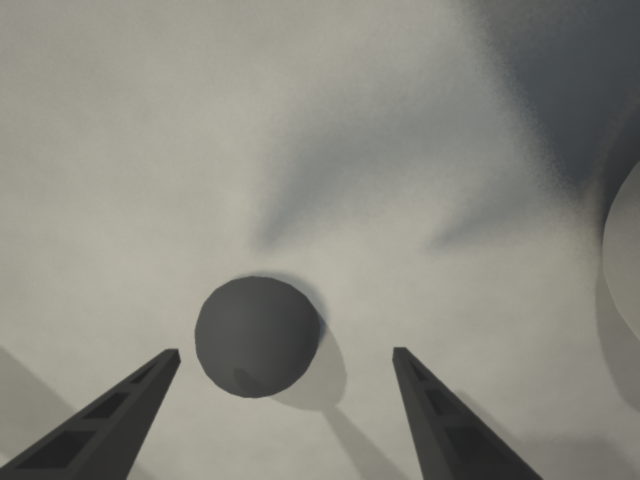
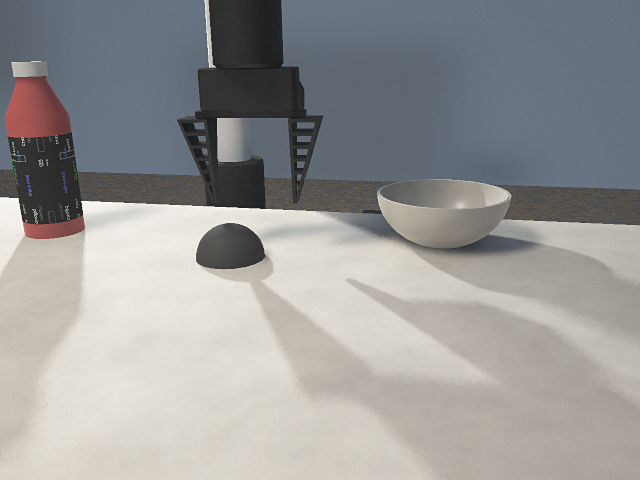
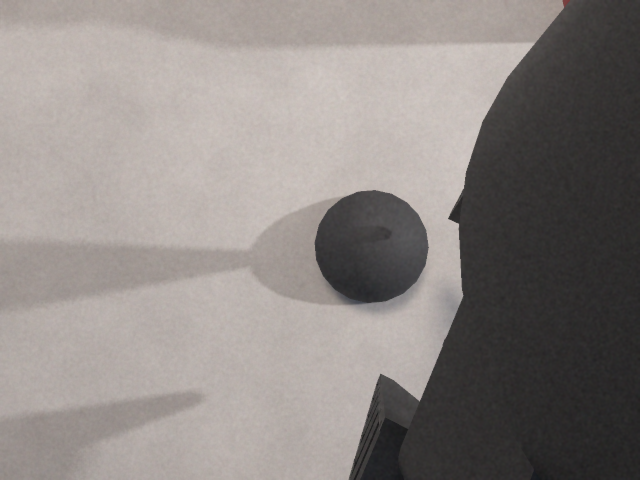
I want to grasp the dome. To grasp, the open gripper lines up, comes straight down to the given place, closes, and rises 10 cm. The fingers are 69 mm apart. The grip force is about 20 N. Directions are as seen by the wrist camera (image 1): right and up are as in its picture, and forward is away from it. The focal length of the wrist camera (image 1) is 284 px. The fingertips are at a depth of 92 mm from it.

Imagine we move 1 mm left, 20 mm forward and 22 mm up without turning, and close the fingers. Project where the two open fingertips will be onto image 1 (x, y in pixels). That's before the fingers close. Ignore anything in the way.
(203, 277) and (378, 277)

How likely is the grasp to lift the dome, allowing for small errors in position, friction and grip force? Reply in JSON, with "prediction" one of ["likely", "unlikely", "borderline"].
{"prediction": "unlikely"}

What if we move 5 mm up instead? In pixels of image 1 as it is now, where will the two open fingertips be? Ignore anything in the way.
(179, 338) and (392, 337)

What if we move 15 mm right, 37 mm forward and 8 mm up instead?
(252, 303) and (403, 302)
